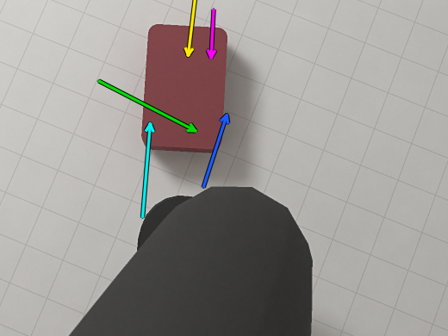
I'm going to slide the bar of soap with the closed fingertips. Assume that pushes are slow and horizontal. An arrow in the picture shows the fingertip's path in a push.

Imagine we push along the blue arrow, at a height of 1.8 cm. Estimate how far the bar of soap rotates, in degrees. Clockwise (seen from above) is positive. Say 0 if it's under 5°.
-27
